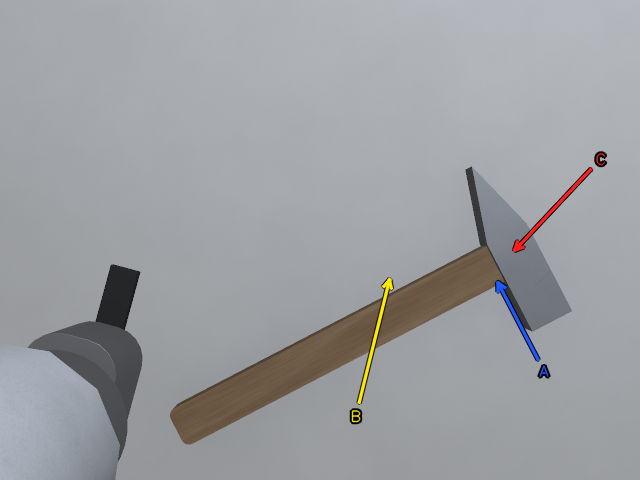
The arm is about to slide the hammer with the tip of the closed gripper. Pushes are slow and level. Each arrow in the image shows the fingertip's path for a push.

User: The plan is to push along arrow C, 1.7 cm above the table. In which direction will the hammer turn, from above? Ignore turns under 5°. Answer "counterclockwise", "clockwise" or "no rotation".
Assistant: no rotation

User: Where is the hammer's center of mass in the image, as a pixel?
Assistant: (493, 269)
